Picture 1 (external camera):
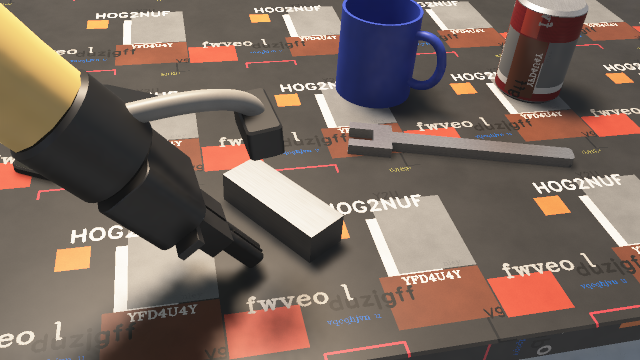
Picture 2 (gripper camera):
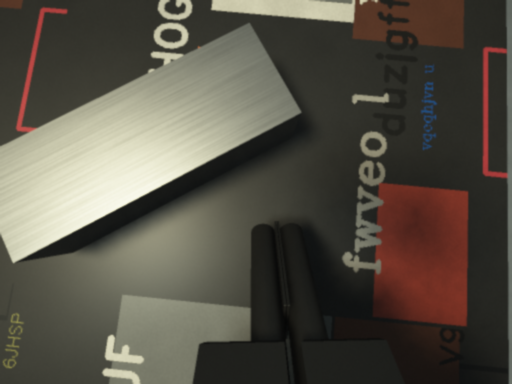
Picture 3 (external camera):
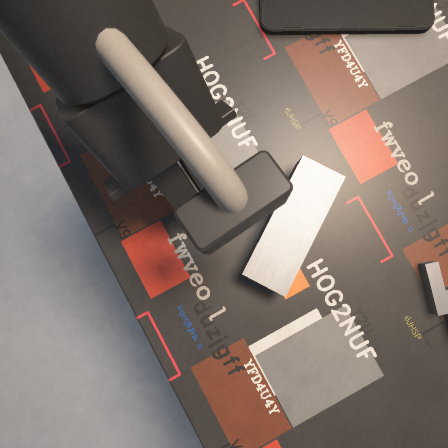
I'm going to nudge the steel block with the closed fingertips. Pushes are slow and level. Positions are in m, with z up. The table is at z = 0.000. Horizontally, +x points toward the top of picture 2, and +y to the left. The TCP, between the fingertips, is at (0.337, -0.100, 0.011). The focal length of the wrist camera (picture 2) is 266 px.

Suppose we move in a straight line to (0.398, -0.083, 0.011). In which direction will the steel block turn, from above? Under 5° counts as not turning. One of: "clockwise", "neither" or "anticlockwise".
anticlockwise

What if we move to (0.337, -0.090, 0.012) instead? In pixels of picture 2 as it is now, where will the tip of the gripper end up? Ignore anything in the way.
(249, 236)

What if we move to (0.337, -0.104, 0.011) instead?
(286, 236)

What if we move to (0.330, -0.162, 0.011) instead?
(442, 257)

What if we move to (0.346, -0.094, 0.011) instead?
(260, 214)

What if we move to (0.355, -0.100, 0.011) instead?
(275, 189)
